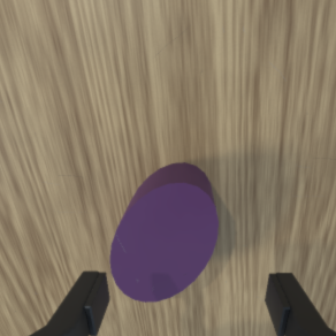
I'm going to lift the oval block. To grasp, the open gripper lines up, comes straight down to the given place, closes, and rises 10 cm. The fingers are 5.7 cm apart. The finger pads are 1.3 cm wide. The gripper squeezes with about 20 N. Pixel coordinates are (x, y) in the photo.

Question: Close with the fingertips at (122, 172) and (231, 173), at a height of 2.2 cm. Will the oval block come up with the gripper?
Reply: No.
